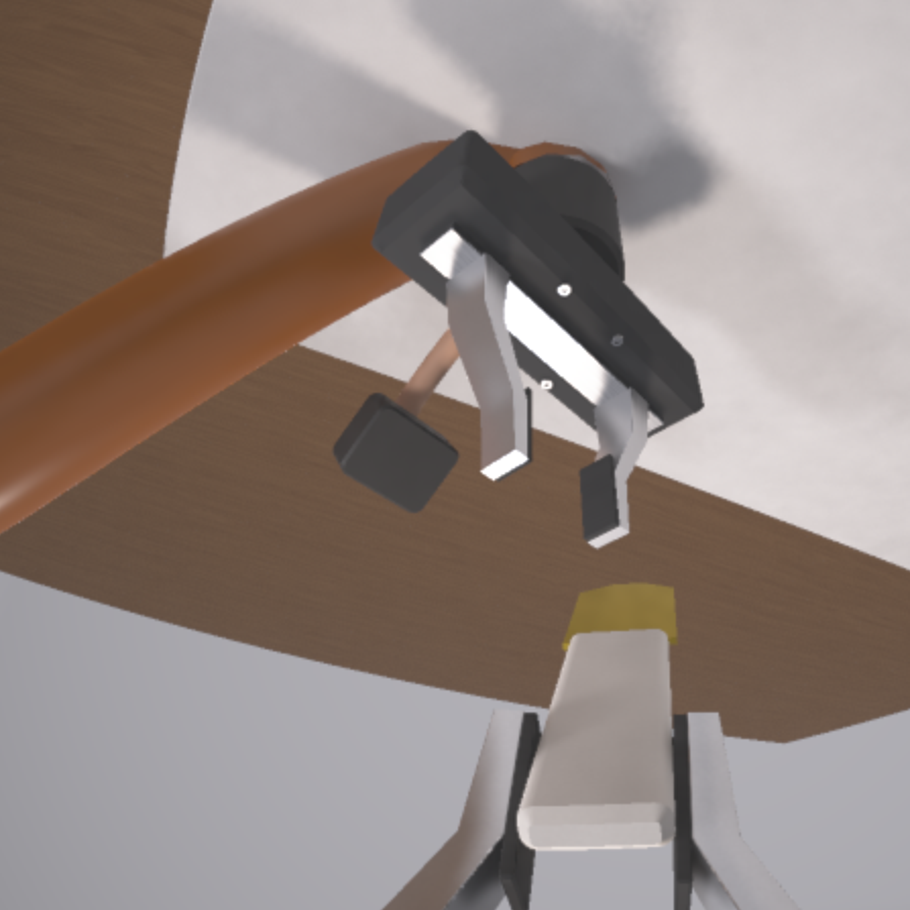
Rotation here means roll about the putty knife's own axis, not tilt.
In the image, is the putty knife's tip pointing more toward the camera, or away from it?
Away
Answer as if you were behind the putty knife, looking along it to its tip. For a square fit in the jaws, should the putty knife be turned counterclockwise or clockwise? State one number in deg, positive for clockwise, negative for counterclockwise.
+3.7
